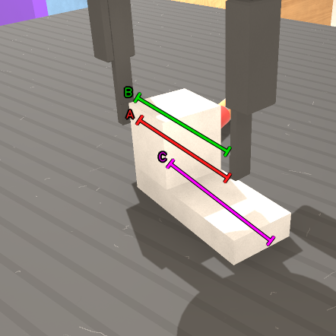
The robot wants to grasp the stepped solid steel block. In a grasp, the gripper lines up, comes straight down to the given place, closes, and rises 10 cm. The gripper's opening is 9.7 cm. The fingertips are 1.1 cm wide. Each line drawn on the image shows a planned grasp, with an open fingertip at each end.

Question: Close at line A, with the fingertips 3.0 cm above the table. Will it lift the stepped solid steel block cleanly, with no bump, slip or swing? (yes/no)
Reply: yes
